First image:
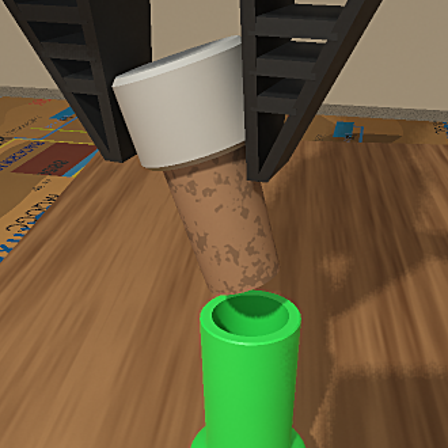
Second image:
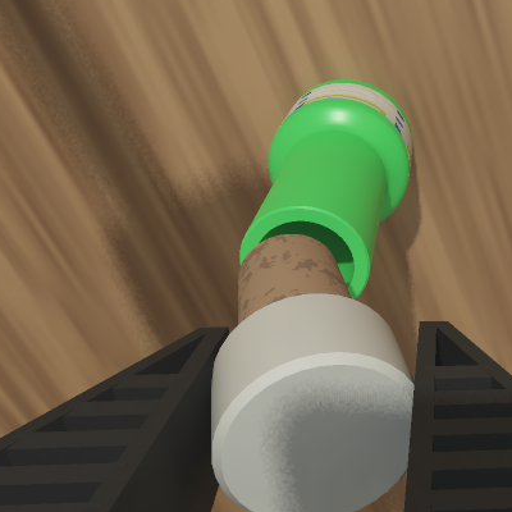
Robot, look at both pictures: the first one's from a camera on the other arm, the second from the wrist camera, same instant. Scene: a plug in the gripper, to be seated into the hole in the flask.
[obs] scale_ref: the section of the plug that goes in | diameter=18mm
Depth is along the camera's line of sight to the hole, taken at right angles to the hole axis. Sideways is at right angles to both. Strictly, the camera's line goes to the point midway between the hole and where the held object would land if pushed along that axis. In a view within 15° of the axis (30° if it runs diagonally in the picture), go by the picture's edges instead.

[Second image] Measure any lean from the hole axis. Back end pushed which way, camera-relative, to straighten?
Away from the camera.
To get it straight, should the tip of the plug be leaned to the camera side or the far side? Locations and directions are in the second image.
Lean it 8.5° to the camera side.
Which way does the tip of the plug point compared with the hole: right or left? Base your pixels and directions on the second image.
Left
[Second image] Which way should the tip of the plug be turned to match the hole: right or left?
Right
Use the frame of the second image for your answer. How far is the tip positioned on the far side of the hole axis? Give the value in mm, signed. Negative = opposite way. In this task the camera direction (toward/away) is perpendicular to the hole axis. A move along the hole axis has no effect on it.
-4.3
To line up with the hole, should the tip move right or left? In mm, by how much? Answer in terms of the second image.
right, 1.8 mm
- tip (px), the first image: x=243, y=276
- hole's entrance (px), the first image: x=250, y=314
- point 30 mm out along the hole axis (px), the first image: x=252, y=191
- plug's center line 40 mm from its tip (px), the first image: x=182, y=78
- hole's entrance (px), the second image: x=304, y=265
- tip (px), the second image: x=289, y=278
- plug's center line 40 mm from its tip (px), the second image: x=321, y=428
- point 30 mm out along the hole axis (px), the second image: x=269, y=362
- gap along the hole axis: 12.8 mm
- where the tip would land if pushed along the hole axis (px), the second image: x=302, y=243
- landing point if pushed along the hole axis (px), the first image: x=243, y=324
